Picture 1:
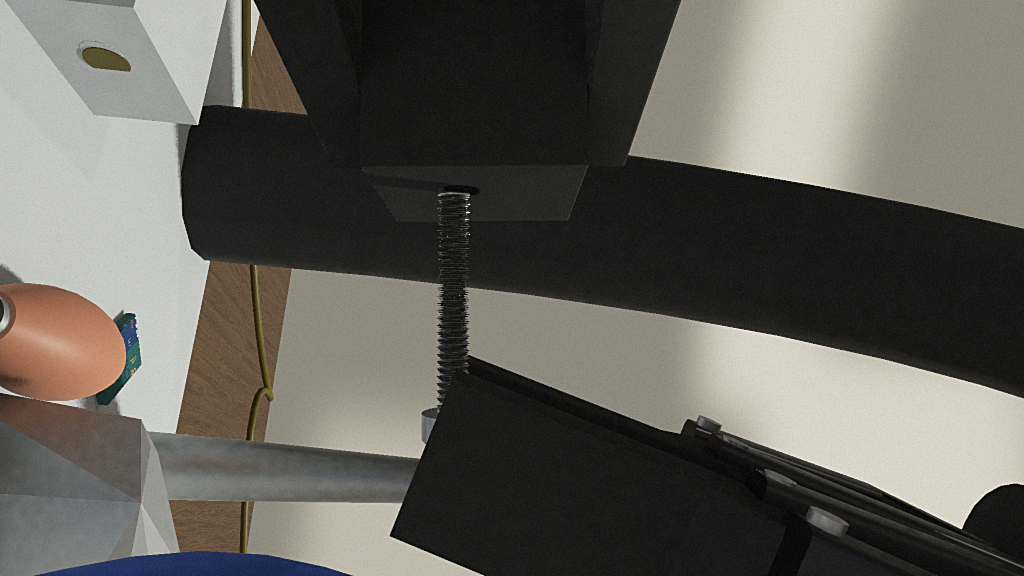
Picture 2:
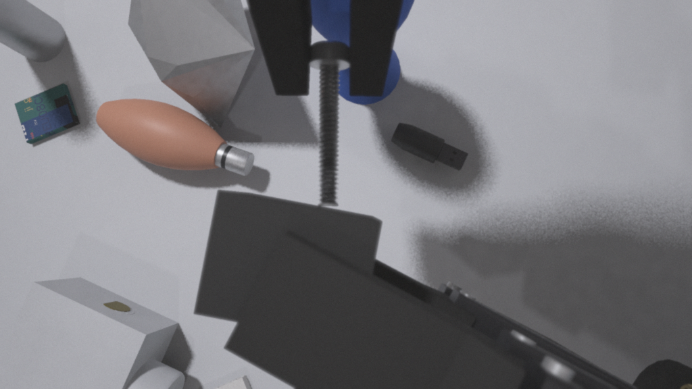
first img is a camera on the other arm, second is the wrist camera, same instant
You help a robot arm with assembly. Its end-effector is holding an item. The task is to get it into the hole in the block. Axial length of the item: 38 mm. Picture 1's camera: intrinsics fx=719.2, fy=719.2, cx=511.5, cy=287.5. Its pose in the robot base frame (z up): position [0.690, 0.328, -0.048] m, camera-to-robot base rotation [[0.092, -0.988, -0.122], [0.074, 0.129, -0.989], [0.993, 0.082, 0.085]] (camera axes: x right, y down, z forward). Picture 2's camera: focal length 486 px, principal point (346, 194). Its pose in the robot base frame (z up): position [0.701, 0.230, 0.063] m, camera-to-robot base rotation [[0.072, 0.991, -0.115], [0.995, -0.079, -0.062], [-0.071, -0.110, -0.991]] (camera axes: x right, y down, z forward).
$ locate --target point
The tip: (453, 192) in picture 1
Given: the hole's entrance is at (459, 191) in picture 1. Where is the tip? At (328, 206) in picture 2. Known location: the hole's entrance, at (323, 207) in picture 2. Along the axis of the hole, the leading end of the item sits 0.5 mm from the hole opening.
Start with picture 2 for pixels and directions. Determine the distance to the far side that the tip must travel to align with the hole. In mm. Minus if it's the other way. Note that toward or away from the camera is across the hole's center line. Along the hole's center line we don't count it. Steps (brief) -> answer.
Picture 2: tip at (328, 206), hole at (323, 207)
Picture 1: tip at (453, 192), hole at (459, 191)
Let g be the gap along the axis, d the offset away from picture 2's camera, and s the offset to the right in picture 2
s ≈ 1.0 mm
In picture 2 it looks 0.6 mm out along the axis: 1.0 g + 0.02 d = 0.6
In picture 1 it looks -0.8 mm across the axis (right is positive): -0.99 d - 0.1 s = -0.8
Solving: g = 0.6 mm, d = 0.7 mm
Final answer: -0.7
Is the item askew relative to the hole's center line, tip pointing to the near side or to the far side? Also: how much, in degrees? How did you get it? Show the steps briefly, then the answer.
If it were straight, the item would be seen about 89° from end-on
It's seen about 90° from end-on
Its back end leans 90 - 89 = 1° to the far side, so its tip points to the near side
Final answer: 1° to the near side
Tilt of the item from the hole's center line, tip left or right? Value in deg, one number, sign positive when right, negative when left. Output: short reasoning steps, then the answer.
Tip at (328, 206)
30 mm back along its center line: (329, 78)
If it were straight, that would be at (352, 79)
The difference has a component of 22.8 px left
At about 4.28 px/mm, that's 22.8 / 4.28 = 5.3 mm
Its back end leans asin(5.3 / 30) = 10° that way, so its tip points right
Final answer: 10
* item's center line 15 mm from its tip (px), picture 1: (453, 293)
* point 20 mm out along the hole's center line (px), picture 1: (459, 323)
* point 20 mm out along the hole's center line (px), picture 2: (339, 122)
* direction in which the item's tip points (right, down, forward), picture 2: [-0.01, 1.00, -0.03]
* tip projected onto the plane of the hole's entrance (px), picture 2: (327, 208)
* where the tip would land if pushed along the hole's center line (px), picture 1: (453, 189)
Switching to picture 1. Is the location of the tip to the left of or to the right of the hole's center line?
left
